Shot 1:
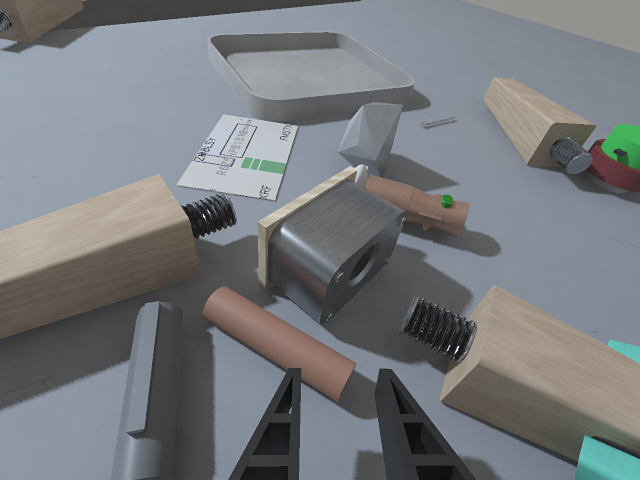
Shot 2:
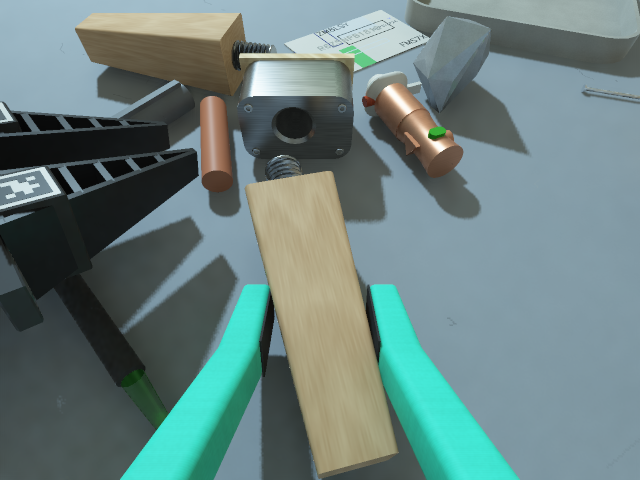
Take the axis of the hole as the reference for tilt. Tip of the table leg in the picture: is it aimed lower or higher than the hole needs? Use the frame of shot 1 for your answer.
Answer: lower
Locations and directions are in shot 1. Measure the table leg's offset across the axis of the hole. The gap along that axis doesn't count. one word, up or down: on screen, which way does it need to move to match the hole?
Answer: up
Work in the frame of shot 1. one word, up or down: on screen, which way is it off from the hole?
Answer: down
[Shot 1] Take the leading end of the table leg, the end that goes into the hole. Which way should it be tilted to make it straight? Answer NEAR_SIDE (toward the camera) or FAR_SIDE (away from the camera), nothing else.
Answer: FAR_SIDE
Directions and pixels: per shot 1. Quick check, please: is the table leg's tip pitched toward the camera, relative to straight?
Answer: Yes
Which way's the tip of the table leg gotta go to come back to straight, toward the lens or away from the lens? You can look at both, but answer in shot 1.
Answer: Away
